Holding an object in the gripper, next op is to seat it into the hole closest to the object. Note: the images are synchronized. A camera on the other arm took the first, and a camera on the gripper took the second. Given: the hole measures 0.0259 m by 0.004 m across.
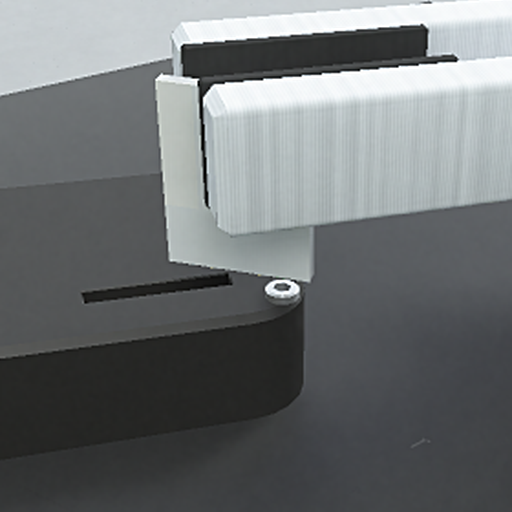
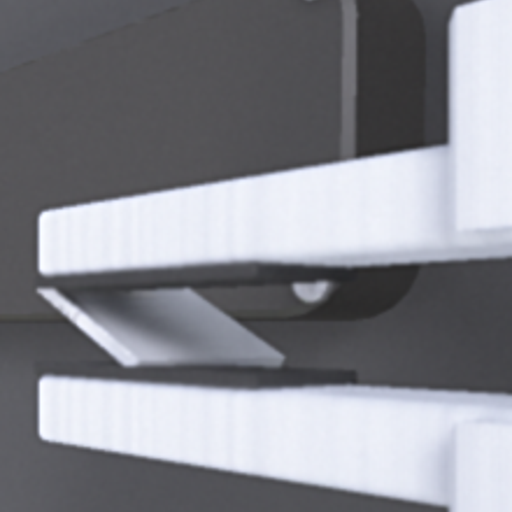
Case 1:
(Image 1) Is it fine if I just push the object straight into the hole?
No. Twist the object 31 degrees counterclockwise, as seen from its rear end. Shift the object 14 mm left and 13 mm farther from the camera. Then push it straight in.

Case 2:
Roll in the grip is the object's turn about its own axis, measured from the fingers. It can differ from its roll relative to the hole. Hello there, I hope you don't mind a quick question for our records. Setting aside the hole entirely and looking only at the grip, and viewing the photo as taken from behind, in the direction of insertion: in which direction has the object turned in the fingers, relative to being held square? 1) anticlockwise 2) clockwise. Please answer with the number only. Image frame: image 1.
2

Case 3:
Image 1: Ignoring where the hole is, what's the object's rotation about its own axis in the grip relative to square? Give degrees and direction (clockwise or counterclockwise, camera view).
31° clockwise
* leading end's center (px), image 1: (240, 269)
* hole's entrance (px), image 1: (157, 287)
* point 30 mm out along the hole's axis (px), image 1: (147, 128)
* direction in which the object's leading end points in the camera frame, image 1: [-0.04, 0.82, 0.57]
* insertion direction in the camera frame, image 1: [-0.05, 0.84, 0.54]
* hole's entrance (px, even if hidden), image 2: (211, 244)
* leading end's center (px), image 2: (227, 323)
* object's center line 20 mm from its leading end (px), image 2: (141, 322)
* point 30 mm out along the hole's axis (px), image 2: (92, 231)
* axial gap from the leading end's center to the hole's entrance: 10 mm
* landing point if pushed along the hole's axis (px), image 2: (267, 324)
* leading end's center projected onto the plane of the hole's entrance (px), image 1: (242, 322)

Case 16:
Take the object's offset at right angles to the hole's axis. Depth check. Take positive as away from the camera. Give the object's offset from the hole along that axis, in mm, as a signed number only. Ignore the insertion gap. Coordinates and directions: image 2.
-13

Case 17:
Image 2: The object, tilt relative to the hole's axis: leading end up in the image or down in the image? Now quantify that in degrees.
2 degrees up

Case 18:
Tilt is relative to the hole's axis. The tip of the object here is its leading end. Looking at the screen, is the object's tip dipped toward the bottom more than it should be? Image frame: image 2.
No
